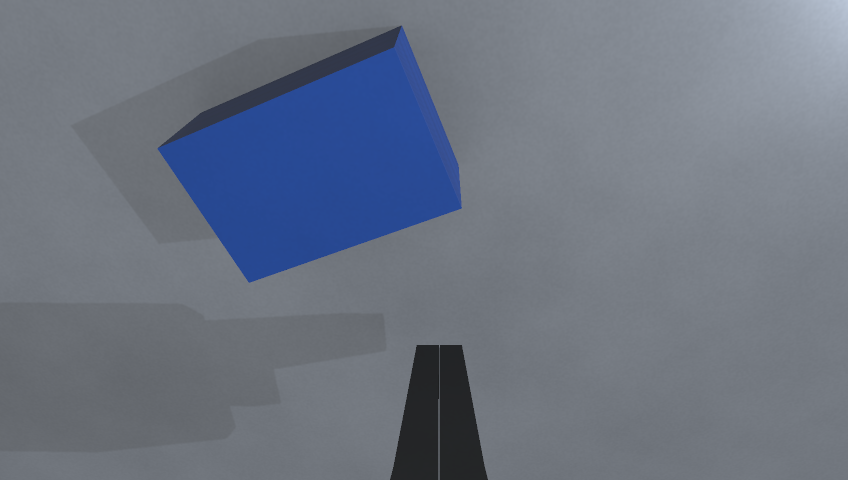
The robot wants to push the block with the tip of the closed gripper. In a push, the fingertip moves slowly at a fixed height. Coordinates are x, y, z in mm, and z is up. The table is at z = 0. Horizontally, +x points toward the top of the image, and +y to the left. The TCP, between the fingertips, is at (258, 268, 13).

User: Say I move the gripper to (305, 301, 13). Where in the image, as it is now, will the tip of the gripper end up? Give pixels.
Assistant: (265, 162)

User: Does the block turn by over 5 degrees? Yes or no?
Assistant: Yes
